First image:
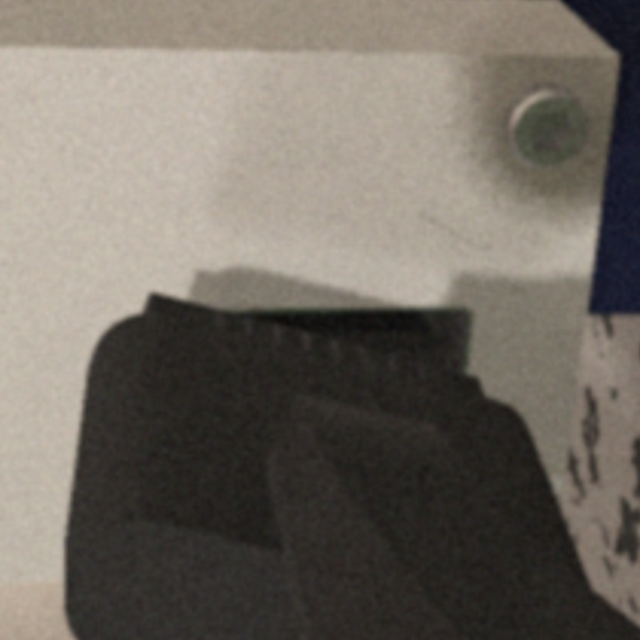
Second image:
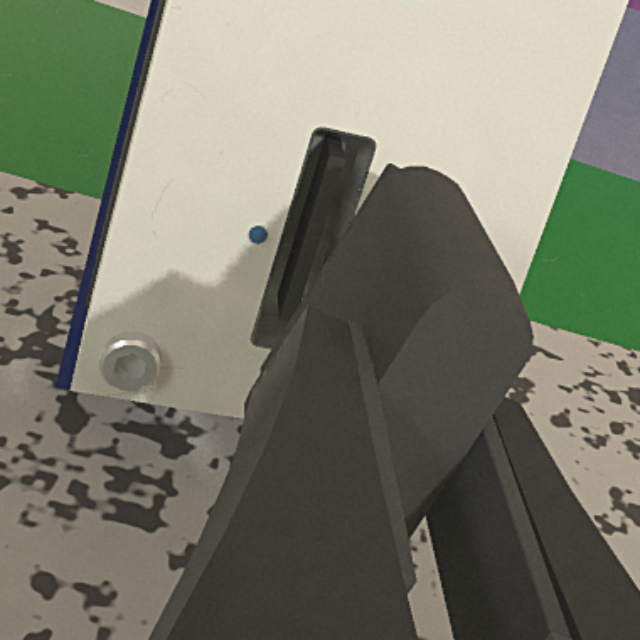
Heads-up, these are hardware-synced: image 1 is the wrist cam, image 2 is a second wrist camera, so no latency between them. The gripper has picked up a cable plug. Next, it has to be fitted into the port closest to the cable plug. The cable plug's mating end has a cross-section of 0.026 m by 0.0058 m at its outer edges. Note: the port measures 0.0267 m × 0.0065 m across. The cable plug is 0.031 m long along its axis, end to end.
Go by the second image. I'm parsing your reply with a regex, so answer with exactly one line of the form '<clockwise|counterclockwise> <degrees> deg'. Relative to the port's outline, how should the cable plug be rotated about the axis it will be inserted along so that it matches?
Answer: counterclockwise 15 deg
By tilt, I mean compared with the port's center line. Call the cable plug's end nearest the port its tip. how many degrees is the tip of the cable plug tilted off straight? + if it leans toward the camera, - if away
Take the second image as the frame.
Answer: -3°
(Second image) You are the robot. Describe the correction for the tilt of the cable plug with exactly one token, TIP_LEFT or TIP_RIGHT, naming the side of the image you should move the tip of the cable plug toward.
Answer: TIP_RIGHT
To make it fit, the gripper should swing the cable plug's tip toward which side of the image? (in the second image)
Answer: Right
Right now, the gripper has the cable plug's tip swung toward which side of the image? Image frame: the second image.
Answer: Left
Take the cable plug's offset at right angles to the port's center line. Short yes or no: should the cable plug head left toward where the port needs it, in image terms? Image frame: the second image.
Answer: Yes
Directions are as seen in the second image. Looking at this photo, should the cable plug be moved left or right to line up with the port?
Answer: It should be moved left.
